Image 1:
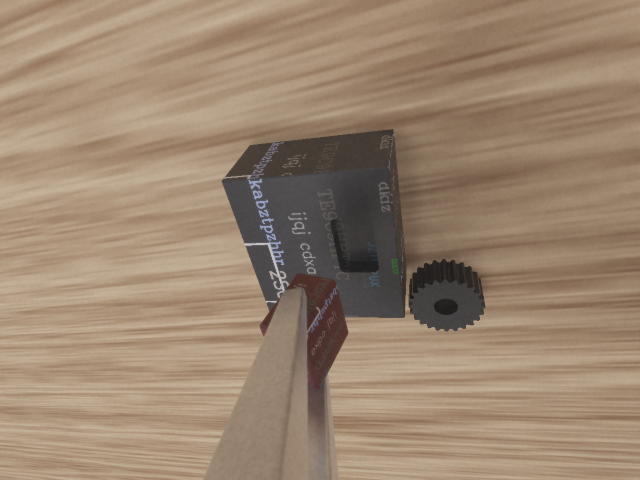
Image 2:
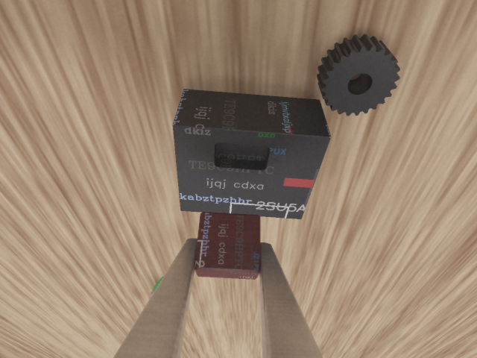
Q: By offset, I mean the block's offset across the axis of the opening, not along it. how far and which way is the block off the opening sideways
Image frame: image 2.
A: 4.3 mm left
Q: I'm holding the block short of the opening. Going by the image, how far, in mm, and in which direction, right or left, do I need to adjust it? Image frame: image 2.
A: 4.3 mm, right
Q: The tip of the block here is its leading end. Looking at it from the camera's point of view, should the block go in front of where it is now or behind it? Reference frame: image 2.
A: front
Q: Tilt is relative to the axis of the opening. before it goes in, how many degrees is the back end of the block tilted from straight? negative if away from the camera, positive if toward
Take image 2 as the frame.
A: -15°
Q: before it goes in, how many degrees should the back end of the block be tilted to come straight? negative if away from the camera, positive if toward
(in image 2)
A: +15°
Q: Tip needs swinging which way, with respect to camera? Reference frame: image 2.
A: Away from the camera.
